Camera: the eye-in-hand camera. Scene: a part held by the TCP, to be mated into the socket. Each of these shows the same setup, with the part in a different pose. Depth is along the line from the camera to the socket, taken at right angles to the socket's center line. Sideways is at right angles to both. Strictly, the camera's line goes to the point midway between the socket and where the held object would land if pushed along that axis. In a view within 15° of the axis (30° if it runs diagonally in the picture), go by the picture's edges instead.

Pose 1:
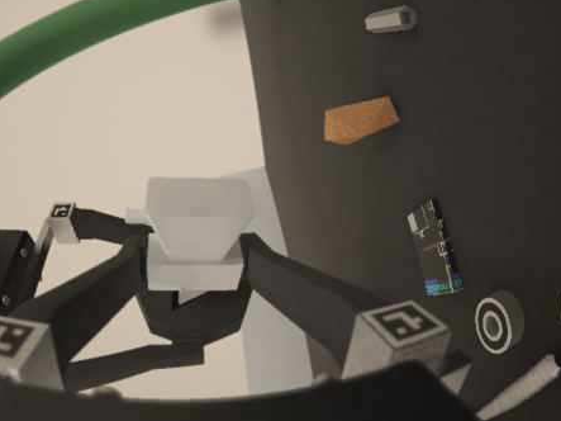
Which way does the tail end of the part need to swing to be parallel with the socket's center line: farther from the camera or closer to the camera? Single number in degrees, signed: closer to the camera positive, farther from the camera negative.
0

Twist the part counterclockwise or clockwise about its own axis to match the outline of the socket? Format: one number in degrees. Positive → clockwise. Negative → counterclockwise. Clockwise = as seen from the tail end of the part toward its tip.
0
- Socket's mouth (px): (184,292)
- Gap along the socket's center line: 5.0 mm

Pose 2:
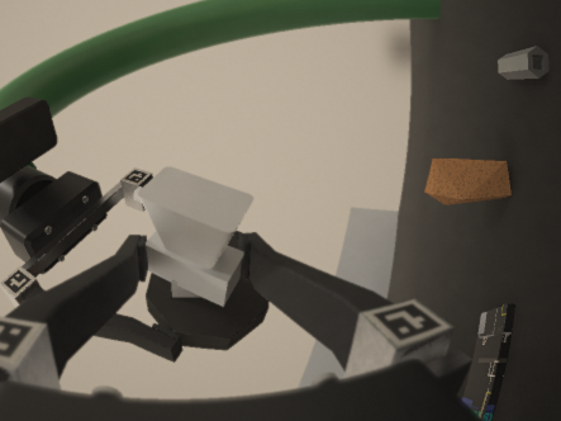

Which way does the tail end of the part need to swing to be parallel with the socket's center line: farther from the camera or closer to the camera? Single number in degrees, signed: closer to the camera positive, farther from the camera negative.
0

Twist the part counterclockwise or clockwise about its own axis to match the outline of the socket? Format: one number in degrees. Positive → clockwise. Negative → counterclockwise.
0
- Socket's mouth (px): (193,287)
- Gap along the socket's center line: 0.2 mm

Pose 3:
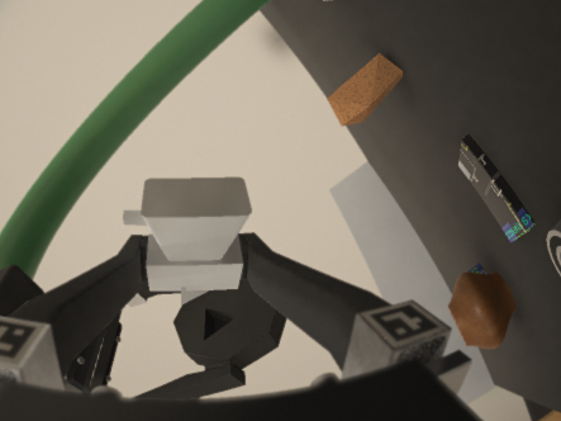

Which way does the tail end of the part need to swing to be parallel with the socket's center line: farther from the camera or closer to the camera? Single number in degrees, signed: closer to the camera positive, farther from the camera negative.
-22

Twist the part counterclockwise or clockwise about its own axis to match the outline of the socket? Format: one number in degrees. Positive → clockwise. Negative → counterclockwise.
4
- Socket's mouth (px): (215,321)
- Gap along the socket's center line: 27.2 mm

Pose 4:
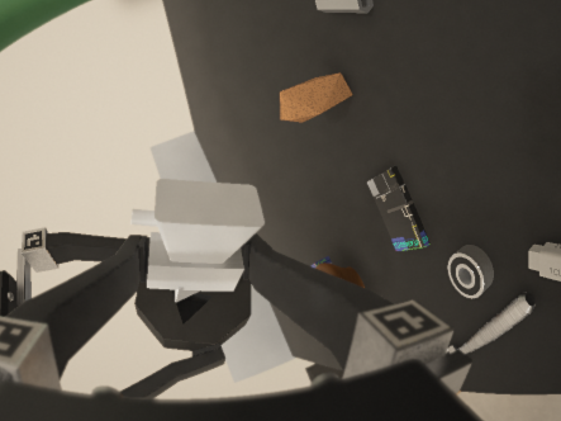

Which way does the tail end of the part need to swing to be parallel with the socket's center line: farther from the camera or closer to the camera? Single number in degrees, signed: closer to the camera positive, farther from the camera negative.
2

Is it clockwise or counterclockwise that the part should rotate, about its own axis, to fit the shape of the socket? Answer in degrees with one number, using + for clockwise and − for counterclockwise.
-16
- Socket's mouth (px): (189,302)
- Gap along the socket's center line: 10.1 mm

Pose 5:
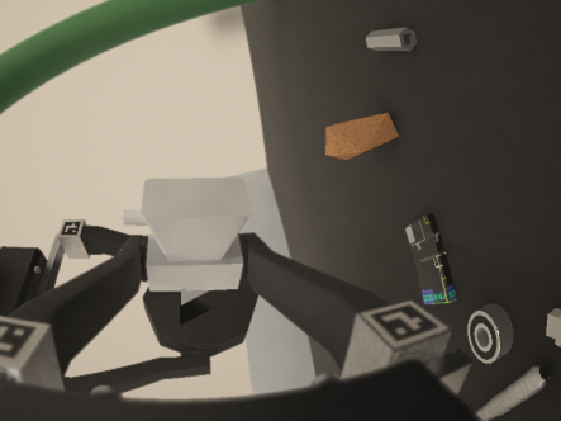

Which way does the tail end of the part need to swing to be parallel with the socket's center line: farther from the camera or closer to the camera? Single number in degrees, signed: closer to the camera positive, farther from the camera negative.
0

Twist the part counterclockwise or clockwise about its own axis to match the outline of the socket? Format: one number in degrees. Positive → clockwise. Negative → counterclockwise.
0
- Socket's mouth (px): (192,307)
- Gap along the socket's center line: 19.6 mm

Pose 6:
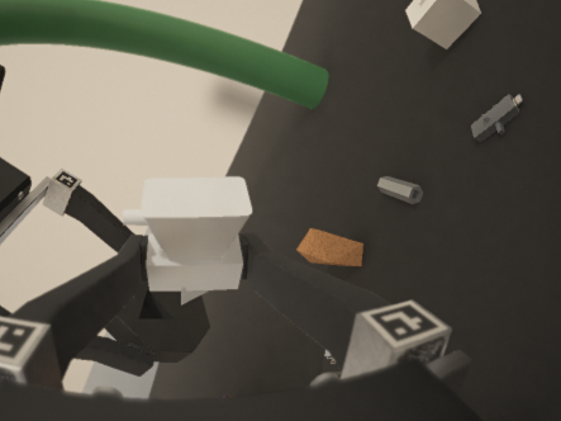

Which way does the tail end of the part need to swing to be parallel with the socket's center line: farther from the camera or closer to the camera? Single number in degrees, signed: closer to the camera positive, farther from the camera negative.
-26

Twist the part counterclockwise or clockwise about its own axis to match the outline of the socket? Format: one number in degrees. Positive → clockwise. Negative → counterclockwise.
11
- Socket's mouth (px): (153,308)
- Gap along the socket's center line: 28.3 mm

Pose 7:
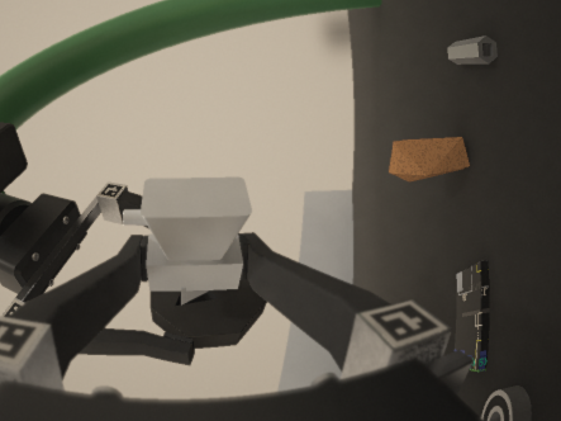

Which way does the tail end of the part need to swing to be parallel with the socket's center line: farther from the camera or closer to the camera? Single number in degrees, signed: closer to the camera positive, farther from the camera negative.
0

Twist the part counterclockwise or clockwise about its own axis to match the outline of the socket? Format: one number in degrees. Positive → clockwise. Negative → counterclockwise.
20
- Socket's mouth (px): (194,291)
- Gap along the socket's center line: 7.0 mm

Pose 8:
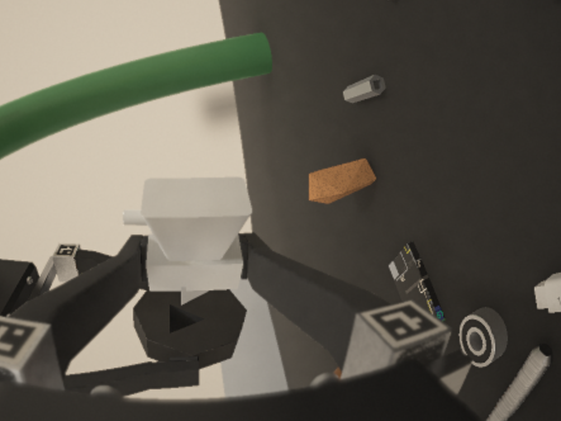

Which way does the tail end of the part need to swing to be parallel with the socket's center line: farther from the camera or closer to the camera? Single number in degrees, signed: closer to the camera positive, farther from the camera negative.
-16

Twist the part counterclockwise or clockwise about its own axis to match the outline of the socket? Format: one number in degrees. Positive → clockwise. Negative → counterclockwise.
0
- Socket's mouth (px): (181,318)
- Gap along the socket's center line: 26.3 mm
